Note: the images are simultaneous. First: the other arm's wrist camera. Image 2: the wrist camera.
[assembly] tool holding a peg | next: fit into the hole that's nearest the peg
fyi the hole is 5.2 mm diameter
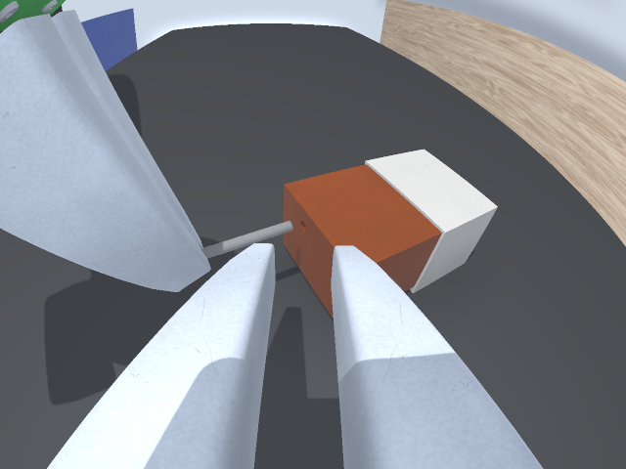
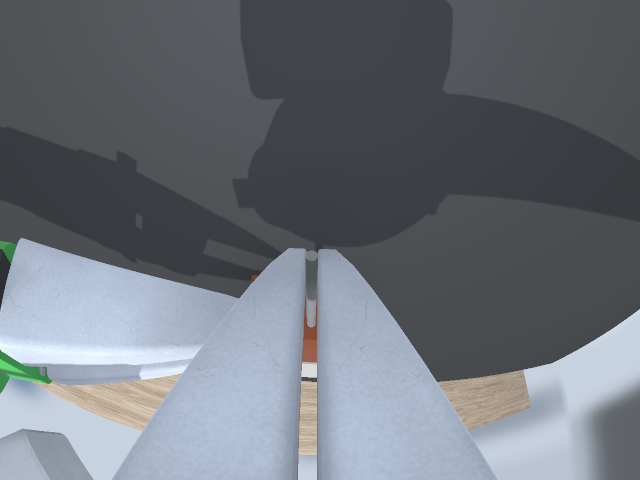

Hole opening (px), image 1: [303, 226]
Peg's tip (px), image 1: [290, 225]
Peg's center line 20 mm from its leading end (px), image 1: [247, 239]
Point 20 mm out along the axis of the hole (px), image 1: [261, 239]
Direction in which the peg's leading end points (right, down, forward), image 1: [0.87, -0.30, 0.39]
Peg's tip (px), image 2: [311, 323]
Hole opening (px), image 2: [310, 323]
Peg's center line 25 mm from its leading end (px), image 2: [311, 302]
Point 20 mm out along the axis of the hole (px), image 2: [311, 308]
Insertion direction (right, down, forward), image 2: [-0.03, 0.65, 0.76]
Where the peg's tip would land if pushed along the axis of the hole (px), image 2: [311, 328]
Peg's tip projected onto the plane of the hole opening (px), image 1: [303, 221]

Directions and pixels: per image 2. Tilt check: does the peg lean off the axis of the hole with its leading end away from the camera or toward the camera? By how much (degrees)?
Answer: 0°

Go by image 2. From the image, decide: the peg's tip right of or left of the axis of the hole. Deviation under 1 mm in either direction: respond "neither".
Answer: neither

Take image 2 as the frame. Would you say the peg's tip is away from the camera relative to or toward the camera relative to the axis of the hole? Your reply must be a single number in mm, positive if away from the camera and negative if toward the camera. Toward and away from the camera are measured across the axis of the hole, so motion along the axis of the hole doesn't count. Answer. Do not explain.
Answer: -2.5

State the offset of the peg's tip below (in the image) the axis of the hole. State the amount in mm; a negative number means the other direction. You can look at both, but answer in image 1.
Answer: -1.9

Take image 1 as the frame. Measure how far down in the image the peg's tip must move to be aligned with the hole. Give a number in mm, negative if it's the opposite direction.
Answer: 1.9
